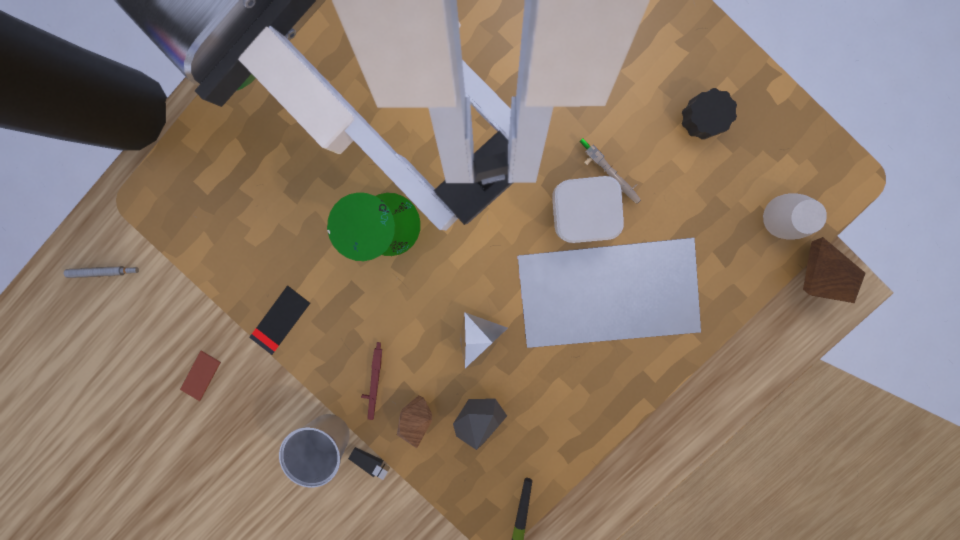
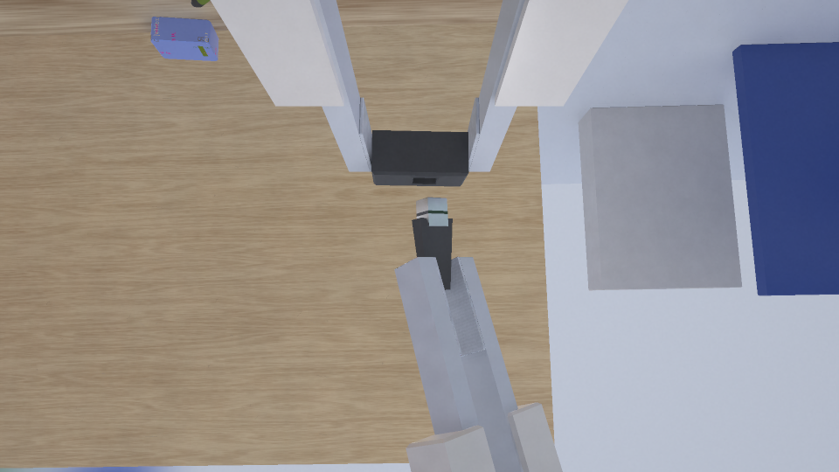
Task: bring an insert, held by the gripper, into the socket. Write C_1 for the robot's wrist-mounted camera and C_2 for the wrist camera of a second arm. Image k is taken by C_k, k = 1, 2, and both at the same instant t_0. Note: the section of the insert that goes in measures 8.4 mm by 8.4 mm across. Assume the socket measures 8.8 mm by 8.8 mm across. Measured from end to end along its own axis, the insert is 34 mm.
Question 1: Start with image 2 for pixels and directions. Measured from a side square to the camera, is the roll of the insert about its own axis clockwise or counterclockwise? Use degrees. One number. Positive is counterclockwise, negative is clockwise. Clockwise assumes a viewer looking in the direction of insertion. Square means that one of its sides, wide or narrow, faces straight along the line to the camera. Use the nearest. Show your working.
Across its tip, its midline runs from (422, 198) to (440, 199)
Square to the camera, that would run from (420, 200) to (441, 198)
So it's rolled about 33° clockwise
Answer: -33

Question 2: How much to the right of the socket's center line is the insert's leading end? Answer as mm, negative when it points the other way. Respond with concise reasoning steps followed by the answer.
Tip at (431, 199), socket at (424, 181)
Gap along the axis ≈ 6.7 mm
Pushed straight in, it lands at (431, 181)
Its miss has a component of 6.4 px right
Scale that way ≈ 2.68 px/mm
Offset = 6.4 / 2.68 = 2.4 mm
Answer: 2.4

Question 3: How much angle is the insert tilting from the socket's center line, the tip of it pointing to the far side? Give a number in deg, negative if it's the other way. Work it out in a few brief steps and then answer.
If it were straight, the insert would be seen about 78° from end-on
It's seen about 80° from end-on
Its tail end leans 80 - 78 = 2° to the far side, so its tip points to the near side
Answer: -2

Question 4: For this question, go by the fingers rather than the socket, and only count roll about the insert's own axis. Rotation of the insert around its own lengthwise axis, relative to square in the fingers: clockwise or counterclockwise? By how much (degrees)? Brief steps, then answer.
Across its tip, its midline runs from (422, 198) to (440, 199)
Square in the fingers, that would run from (423, 198) to (438, 200)
So it's rolled about 14° counterclockwise
Answer: Counterclockwise, 14°

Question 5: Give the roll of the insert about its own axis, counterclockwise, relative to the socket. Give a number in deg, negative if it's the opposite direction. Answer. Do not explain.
-28

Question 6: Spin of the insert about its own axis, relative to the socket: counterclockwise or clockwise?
Clockwise
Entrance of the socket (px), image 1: (485, 174)
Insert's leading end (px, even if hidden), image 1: (490, 171)
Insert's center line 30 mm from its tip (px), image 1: (490, 163)
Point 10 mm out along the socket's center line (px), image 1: (483, 173)
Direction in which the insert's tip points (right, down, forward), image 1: [0.02, -0.10, 0.99]
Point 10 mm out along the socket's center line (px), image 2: (424, 207)
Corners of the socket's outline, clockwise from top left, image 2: (413, 178), (437, 178), (435, 184), (412, 183)
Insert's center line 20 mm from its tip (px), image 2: (434, 253)
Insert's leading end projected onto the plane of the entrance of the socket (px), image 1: (492, 172)

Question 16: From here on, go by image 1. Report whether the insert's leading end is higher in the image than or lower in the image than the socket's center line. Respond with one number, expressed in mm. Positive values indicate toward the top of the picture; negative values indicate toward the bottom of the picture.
1.0

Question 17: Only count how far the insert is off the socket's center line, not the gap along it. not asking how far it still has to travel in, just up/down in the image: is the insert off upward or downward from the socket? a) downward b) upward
b
